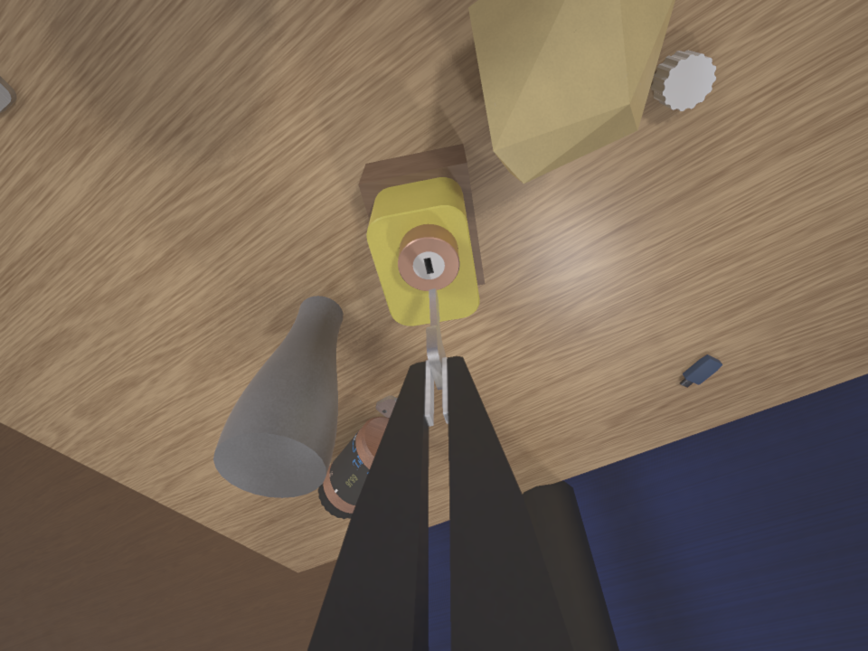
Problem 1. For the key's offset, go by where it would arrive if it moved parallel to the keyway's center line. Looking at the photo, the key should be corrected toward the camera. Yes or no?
Yes

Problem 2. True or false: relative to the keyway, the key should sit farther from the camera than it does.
False

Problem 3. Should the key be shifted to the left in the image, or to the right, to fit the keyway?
It should be shifted to the left.

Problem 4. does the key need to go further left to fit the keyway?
yes

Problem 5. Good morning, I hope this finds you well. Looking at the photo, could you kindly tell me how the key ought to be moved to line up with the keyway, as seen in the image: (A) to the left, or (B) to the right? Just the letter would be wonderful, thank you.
A
